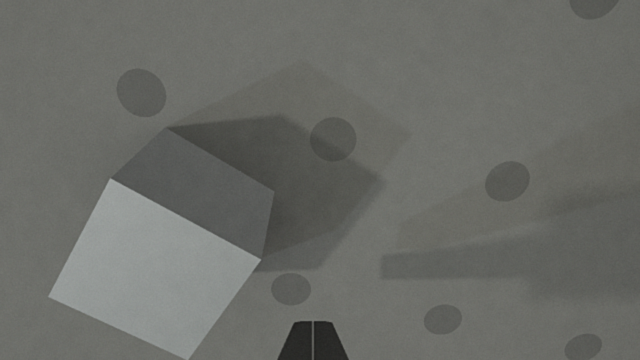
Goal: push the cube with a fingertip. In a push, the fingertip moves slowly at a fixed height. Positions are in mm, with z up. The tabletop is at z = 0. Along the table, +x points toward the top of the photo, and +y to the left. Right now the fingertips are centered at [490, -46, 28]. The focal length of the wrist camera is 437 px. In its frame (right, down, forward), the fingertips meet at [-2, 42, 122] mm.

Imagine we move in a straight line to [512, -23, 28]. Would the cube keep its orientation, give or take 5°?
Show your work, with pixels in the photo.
The push goes from [313, 331] to [221, 264].
In the photo, it goes mostly left.
The center of mass is at [175, 237]. Projected to the push's height, it's at [164, 257].
The push's line passes above the center of mass.
Pushing left, above the center of mass, turns it counterclockwise.
Answer: No

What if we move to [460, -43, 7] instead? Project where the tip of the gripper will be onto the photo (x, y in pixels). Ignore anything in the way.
[304, 353]
